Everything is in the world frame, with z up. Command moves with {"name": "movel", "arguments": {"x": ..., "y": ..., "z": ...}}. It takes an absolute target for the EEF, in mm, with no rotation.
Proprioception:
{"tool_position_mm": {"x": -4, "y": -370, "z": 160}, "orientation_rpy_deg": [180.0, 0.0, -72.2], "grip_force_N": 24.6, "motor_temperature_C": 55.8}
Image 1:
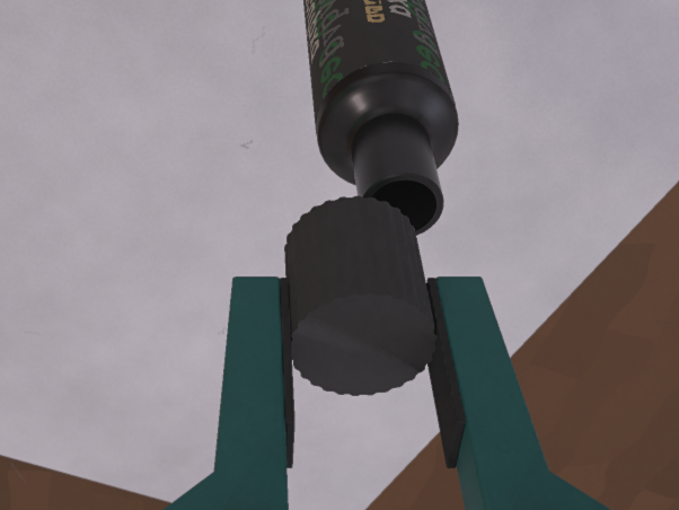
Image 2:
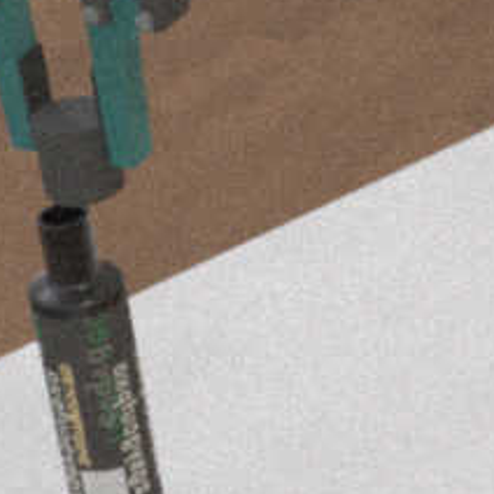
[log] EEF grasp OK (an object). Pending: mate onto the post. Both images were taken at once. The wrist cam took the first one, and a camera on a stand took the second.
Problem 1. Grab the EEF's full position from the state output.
{"x": -4, "y": -370, "z": 160}
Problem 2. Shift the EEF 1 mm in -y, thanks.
{"name": "movel", "arguments": {"x": -4, "y": -371, "z": 160}}
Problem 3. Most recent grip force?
24.6 N
